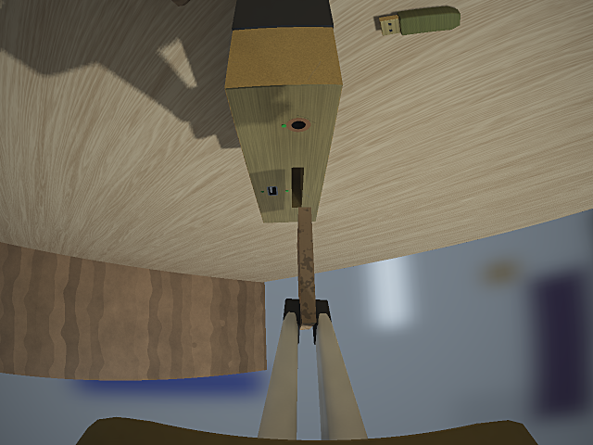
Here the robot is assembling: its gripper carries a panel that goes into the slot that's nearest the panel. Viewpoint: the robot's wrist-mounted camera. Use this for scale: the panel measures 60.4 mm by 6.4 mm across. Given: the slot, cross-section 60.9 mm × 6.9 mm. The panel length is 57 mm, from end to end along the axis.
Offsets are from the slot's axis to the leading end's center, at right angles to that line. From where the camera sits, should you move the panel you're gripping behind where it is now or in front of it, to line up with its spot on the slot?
Behind
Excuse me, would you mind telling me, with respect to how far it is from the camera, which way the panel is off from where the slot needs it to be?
Too near the camera
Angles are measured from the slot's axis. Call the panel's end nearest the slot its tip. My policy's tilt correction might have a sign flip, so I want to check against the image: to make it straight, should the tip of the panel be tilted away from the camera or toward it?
The tip should be tilted toward the camera.
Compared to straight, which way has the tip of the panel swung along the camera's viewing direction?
Away from the camera
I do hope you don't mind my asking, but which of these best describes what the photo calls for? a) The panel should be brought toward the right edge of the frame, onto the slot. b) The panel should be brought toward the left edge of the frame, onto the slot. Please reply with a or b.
b
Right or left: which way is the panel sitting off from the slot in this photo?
right
